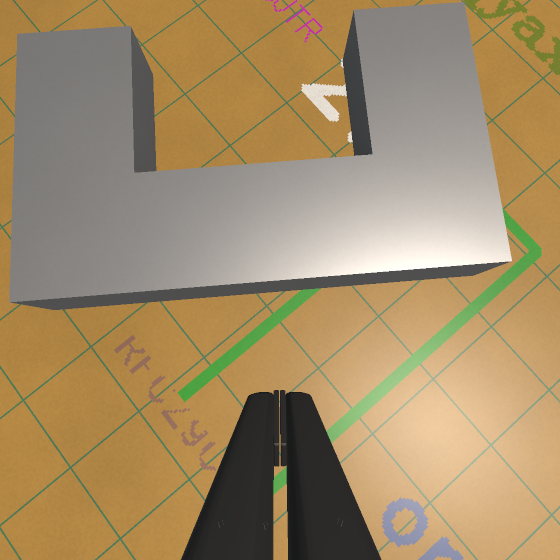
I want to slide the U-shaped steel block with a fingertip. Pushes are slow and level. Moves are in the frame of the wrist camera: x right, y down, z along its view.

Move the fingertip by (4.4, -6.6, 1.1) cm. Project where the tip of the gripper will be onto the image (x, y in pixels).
(435, 156)

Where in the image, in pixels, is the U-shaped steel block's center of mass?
(256, 180)

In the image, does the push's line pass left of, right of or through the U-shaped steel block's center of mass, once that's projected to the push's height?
Right of it

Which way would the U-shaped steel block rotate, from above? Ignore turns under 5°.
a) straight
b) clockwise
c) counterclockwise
c
